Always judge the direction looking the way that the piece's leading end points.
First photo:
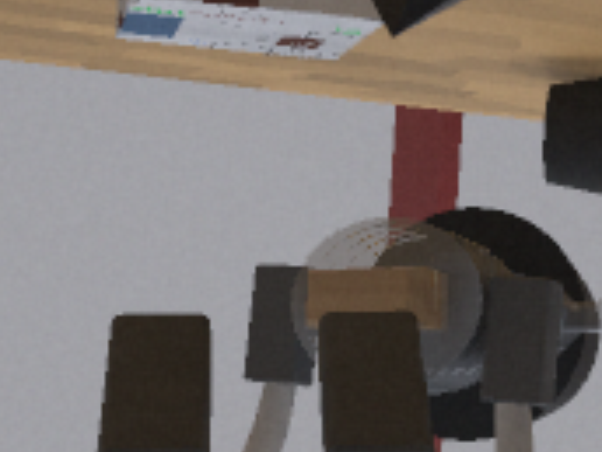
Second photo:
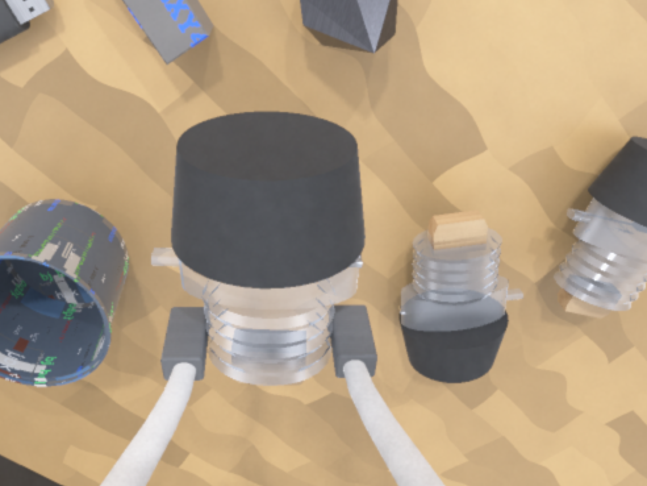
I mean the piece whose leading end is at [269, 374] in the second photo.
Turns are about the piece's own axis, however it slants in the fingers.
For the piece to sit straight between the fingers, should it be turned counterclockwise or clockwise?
Counterclockwise
